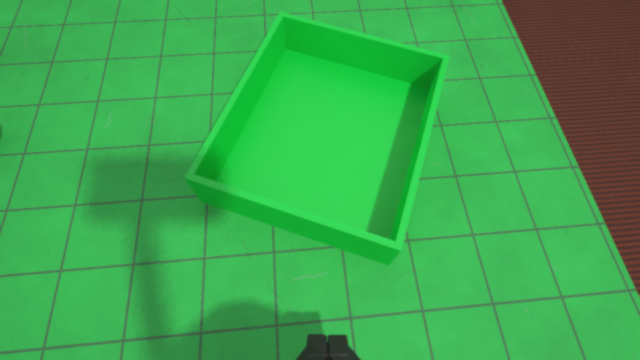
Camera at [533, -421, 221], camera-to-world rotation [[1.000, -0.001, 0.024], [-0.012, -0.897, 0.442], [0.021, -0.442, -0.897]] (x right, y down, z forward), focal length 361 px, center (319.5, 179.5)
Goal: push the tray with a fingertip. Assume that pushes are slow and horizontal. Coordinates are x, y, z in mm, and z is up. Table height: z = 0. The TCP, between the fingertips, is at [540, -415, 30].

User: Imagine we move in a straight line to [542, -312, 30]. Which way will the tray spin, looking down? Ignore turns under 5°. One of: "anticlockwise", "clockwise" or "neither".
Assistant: neither
